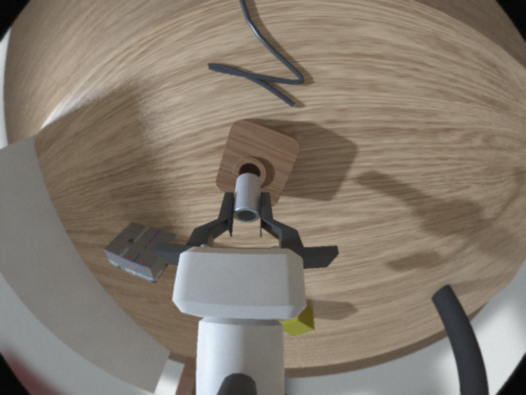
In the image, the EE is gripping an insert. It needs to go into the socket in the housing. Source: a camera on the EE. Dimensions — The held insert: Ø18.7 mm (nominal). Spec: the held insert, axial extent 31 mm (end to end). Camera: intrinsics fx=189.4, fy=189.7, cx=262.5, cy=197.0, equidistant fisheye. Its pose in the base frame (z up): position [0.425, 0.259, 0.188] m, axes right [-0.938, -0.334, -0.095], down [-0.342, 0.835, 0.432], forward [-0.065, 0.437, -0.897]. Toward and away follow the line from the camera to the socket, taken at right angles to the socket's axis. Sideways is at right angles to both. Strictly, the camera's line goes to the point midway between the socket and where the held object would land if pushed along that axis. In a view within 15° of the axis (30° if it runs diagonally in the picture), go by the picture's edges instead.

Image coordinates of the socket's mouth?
(249, 173)

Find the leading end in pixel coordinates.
(248, 182)

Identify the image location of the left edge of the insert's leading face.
(237, 178)

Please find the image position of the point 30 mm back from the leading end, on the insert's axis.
(246, 214)

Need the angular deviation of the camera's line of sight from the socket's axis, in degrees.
21°

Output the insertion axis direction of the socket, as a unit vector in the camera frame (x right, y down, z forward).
[0.10, -0.43, 0.90]

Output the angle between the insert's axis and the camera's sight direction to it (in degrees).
46°

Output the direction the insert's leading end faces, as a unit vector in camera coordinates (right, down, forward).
[0.00, -0.78, 0.63]

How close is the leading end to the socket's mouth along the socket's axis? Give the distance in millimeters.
19.9 mm

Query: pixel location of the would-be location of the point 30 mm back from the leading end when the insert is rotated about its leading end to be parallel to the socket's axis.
(240, 199)

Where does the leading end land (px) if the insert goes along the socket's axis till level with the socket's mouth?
(252, 173)

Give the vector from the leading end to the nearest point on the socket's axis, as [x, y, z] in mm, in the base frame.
[2.4, 0.8, 0.0]

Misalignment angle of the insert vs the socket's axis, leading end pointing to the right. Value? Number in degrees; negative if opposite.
-15

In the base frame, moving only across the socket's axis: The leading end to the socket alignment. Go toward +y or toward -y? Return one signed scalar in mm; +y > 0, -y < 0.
0.8

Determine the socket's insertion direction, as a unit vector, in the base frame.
[0.00, 0.00, -1.00]

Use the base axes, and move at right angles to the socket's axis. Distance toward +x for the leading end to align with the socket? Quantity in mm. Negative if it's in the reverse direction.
2.4

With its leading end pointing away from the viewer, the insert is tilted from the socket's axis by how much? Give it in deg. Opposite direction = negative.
-21

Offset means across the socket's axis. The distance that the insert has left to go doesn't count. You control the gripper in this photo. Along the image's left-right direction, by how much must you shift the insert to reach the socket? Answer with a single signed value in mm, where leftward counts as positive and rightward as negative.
+2.3 mm

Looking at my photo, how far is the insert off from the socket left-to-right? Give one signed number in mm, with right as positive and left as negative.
+2.3 mm
